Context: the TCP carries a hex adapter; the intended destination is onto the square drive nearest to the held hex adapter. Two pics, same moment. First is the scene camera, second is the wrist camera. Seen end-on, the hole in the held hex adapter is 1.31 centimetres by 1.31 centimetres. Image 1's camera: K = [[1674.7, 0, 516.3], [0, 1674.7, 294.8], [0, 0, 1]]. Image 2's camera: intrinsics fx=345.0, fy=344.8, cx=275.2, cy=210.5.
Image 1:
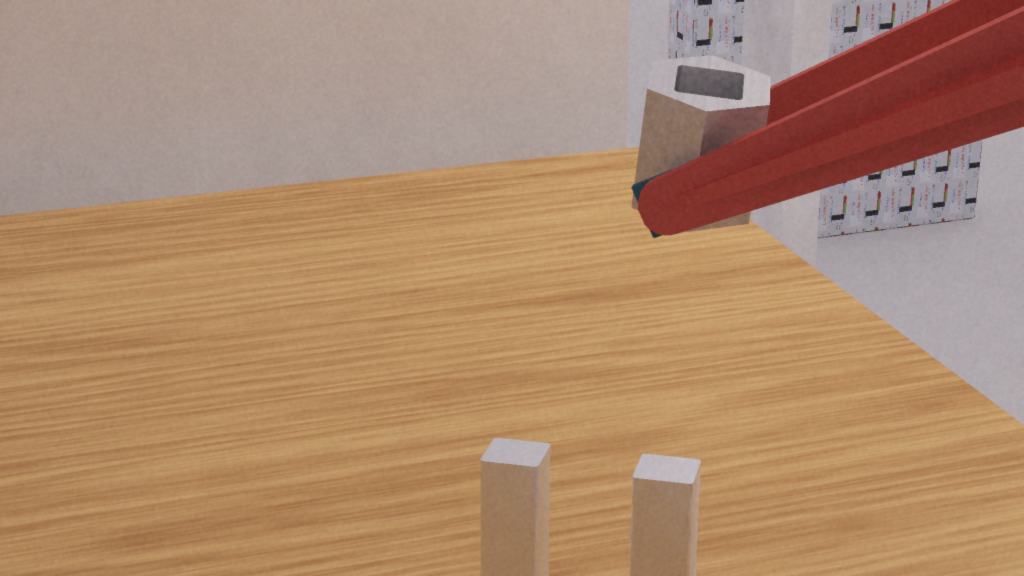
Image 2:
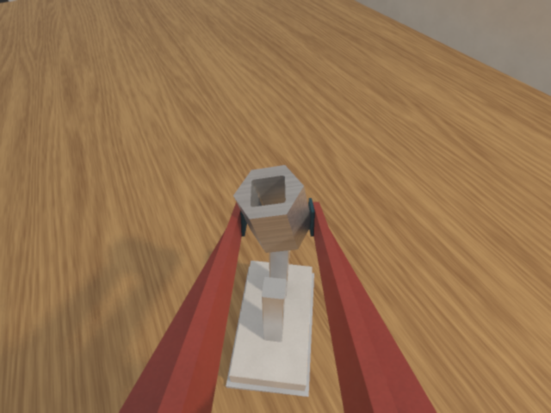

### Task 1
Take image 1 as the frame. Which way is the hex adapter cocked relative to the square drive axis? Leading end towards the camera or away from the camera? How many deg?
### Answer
13° away
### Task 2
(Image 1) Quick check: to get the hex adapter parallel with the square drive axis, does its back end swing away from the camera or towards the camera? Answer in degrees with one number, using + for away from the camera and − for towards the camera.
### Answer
+13
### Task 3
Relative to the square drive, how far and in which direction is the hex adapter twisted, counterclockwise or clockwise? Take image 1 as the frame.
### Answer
It's twisted 6° counterclockwise.
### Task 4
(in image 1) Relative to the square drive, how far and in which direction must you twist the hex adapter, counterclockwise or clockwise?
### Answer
Twist it 6° clockwise.
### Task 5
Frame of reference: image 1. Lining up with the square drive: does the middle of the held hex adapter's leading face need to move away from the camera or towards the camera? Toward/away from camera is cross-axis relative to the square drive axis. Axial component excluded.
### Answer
towards
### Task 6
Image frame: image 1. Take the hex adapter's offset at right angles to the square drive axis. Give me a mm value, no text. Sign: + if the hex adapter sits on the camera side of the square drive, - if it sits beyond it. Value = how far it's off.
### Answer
-2.8
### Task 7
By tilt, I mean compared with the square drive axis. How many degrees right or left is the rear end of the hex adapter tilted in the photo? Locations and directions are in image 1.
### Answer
6° right.
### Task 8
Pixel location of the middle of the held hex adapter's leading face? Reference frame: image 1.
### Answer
(691, 201)
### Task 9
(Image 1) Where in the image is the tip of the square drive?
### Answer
(667, 468)
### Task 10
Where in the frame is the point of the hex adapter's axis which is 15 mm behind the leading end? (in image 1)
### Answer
(701, 133)
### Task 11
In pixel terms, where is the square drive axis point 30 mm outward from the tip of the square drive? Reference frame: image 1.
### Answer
(672, 334)
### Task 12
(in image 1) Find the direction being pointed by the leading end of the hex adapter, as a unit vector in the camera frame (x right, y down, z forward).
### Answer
[-0.08, 0.85, 0.52]
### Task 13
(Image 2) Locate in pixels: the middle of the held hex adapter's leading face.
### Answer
(281, 227)
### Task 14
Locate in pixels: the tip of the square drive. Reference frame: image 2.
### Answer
(274, 287)
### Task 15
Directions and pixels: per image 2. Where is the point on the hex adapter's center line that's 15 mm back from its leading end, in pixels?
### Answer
(274, 207)
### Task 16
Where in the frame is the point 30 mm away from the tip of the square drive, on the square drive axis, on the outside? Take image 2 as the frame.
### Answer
(274, 258)
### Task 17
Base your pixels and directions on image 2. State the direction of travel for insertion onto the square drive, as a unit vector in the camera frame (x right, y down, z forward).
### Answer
[-0.01, 0.66, 0.75]
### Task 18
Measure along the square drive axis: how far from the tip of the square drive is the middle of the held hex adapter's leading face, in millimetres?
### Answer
57.5 mm
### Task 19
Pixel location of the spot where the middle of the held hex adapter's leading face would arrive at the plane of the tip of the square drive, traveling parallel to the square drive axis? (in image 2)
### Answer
(279, 292)
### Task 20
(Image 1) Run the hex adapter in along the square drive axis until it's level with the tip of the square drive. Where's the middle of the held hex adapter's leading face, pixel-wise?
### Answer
(680, 463)
